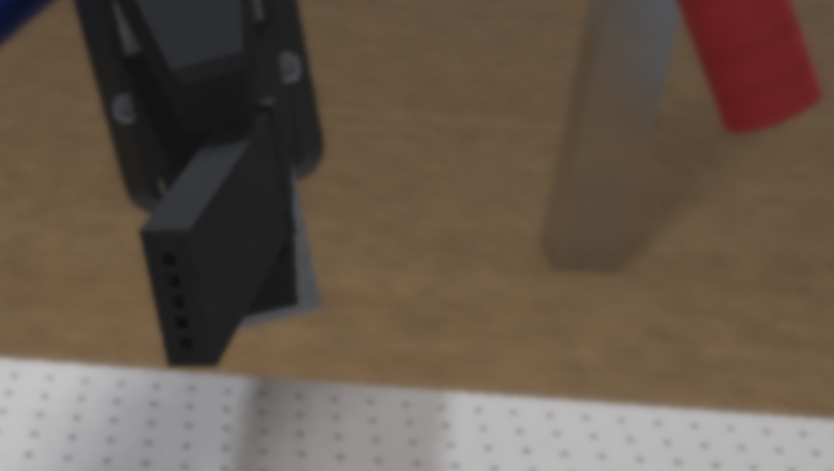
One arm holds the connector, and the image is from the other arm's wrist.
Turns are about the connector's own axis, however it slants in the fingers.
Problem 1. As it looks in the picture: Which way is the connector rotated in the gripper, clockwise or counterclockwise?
Clockwise
